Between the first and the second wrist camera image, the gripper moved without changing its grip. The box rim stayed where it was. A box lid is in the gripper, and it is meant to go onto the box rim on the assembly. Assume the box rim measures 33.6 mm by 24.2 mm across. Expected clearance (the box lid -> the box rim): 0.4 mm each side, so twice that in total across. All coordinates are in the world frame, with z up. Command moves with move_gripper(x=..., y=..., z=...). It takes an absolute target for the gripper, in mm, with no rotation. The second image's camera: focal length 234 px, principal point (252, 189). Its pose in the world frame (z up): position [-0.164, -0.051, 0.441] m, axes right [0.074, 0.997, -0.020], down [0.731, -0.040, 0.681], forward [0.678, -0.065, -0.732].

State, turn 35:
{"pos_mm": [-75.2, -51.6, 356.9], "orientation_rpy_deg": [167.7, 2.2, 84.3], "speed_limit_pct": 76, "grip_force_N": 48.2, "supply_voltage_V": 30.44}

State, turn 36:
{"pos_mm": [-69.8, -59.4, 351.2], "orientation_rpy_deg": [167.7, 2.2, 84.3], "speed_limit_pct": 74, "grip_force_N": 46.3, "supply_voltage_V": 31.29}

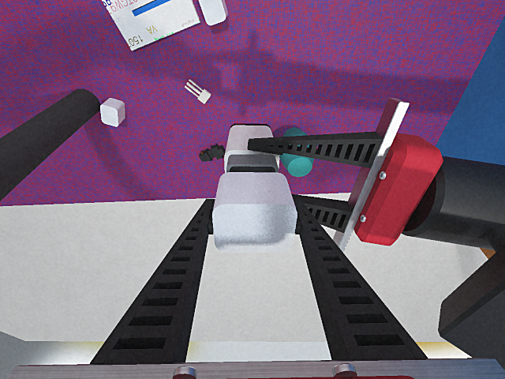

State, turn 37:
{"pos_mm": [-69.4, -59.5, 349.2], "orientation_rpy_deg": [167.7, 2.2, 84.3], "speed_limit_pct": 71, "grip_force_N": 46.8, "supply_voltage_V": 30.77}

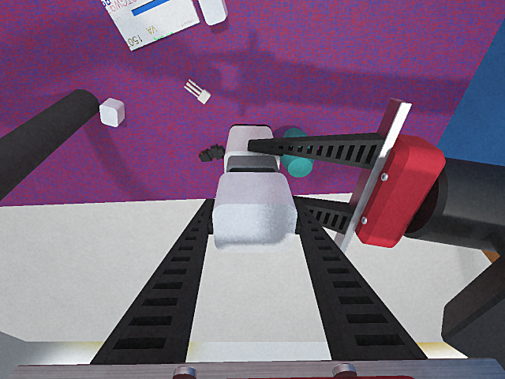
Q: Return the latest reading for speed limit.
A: 71%
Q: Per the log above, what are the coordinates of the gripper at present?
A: [-69.4, -59.5, 349.2]
